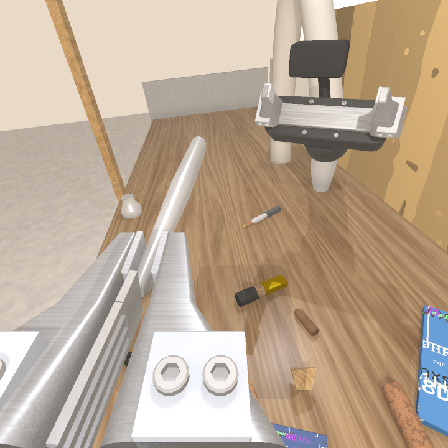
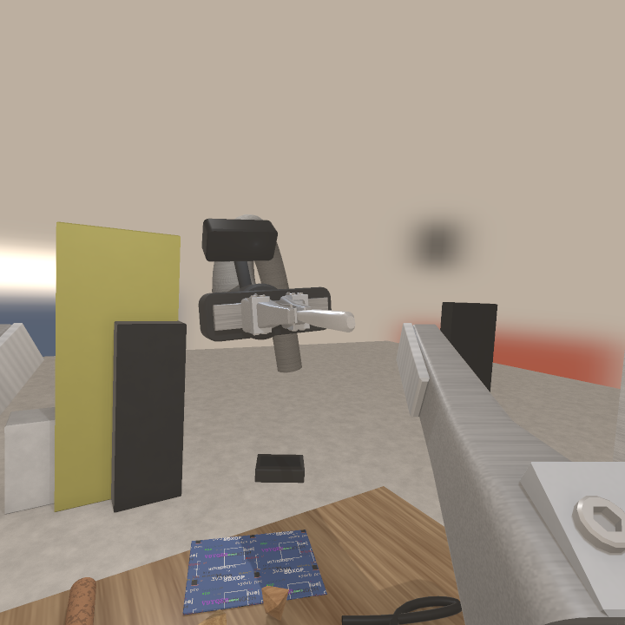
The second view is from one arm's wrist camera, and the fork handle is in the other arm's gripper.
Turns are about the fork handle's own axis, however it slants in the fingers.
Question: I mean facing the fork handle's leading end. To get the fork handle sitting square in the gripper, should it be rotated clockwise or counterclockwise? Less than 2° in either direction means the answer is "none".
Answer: clockwise
